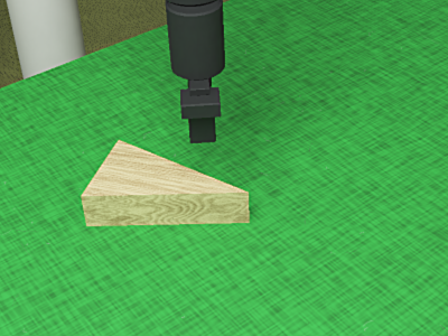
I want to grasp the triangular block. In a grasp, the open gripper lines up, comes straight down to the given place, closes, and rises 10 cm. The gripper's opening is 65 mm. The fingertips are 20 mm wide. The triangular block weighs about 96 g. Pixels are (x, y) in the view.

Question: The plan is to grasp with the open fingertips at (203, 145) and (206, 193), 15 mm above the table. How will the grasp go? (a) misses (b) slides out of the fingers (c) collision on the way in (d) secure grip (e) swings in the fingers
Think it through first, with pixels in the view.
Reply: Way in: a finger hits the triangular block at (193, 178).
Answer: c
